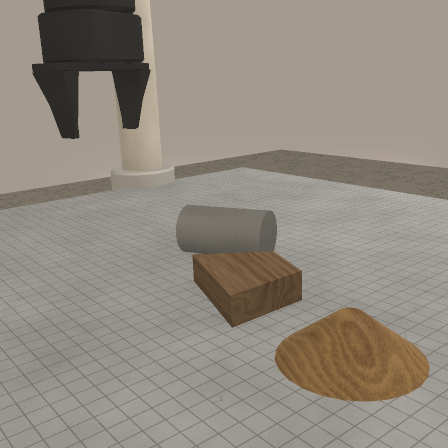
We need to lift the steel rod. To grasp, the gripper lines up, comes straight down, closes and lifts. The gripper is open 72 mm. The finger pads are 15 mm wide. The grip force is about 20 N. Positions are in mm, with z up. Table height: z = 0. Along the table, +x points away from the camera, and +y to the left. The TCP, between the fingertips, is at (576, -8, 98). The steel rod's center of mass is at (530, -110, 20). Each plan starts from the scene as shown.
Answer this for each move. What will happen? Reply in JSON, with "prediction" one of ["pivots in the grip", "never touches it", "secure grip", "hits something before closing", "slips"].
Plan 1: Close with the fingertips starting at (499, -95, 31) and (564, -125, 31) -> {"prediction": "slips"}
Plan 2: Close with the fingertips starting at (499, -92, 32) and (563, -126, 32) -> {"prediction": "slips"}
